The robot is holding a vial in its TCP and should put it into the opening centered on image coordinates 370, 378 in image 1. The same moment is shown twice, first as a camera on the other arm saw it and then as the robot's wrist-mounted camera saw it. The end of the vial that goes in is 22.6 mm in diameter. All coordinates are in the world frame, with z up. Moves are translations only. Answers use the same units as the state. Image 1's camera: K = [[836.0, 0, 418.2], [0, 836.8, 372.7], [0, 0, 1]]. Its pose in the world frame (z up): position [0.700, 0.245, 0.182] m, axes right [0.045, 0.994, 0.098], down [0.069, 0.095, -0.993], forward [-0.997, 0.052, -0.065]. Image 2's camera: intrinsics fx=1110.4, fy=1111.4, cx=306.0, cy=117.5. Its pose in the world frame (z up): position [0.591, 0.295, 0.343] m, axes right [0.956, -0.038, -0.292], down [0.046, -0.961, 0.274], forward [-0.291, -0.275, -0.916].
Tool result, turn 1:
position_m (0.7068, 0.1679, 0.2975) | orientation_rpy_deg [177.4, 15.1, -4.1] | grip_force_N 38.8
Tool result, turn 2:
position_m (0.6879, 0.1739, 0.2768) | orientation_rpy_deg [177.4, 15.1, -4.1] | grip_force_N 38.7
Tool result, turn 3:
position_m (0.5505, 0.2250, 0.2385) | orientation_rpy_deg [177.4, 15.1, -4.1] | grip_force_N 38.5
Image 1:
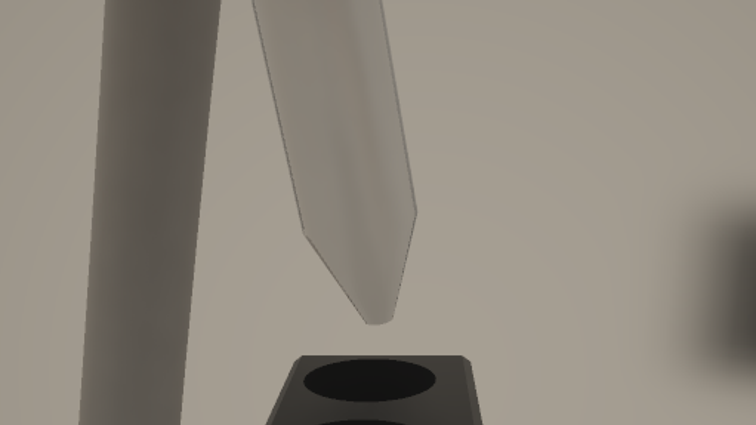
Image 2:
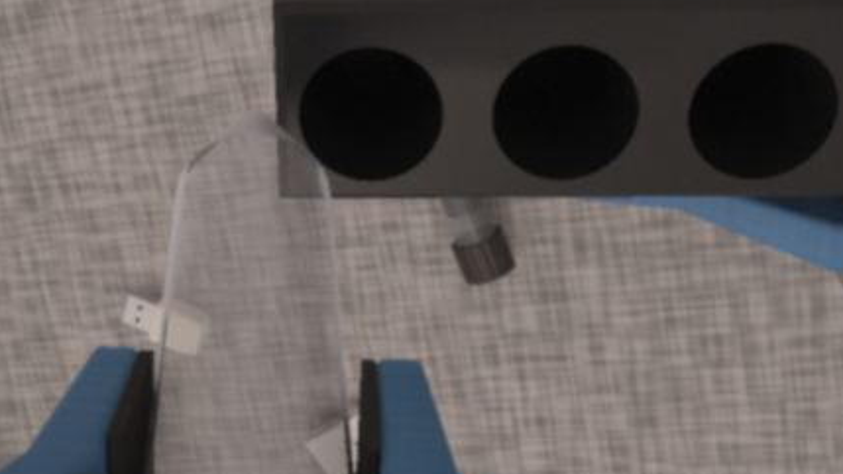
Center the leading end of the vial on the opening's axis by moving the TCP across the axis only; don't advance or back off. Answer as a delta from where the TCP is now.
(0.0182, -0.0013, -0.0049)
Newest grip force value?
38.5 N
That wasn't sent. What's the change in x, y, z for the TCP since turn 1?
(-0.1563, 0.0571, -0.0590)
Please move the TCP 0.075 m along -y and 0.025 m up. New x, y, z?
(0.5505, 0.1500, 0.2635)
